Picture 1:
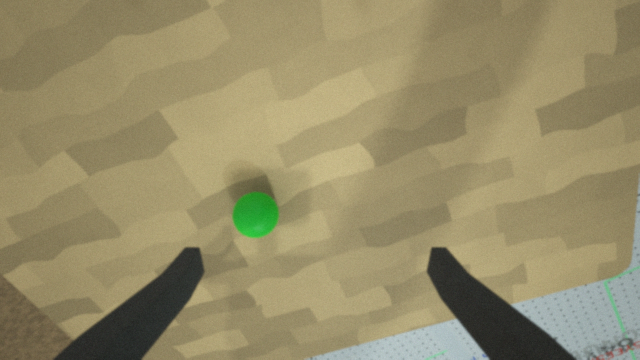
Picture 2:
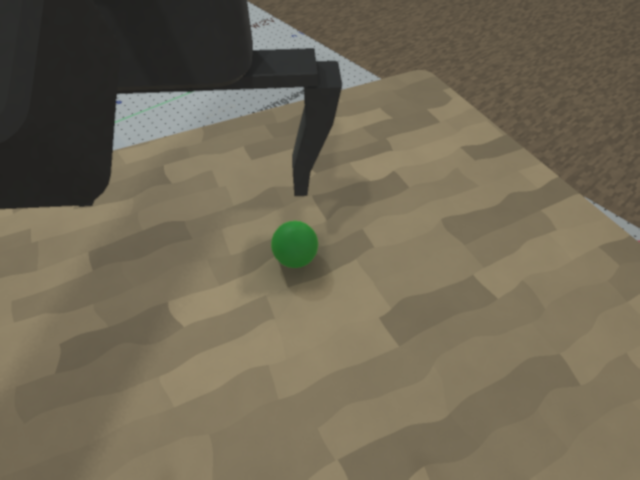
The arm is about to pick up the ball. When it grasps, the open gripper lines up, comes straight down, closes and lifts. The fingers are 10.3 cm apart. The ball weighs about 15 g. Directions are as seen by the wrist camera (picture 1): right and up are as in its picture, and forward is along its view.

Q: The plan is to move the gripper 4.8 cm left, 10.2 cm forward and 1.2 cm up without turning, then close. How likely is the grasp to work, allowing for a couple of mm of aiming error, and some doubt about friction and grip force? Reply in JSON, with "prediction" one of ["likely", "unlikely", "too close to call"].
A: {"prediction": "likely"}

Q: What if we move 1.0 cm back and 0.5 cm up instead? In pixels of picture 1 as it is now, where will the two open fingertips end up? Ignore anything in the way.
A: (192, 254) and (438, 254)

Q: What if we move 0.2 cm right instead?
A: (206, 260) and (433, 260)

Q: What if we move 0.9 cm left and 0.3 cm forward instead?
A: (187, 258) and (407, 258)

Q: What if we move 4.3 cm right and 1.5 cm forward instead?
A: (300, 251) and (501, 251)
